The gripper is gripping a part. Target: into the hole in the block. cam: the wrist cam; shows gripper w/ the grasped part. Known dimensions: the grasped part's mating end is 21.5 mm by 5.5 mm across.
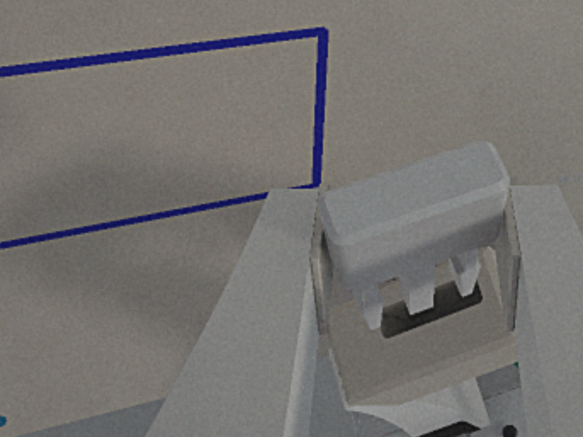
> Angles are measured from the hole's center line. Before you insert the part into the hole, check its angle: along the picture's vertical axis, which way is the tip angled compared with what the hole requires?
Down
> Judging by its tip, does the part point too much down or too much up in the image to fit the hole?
down
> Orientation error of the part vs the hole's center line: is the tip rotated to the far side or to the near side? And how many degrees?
11° to the far side
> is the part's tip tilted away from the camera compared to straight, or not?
yes
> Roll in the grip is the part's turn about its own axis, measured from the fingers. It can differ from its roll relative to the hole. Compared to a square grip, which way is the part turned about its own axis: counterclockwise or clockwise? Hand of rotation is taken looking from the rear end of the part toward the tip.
Counterclockwise
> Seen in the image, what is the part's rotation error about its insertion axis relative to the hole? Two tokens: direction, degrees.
anticlockwise 5
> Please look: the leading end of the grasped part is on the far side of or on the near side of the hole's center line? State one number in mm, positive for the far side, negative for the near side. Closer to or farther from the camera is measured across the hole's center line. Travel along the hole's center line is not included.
-4.9
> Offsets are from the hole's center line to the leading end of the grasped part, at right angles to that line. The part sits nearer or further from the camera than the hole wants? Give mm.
Nearer, 4.9 mm.
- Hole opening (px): (428, 306)
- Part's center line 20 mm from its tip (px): (415, 252)
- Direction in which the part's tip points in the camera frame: [-0.01, 0.45, 0.89]
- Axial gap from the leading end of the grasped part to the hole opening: 23.2 mm
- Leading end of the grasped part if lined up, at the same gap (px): (390, 291)
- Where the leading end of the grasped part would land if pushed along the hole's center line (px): (451, 311)
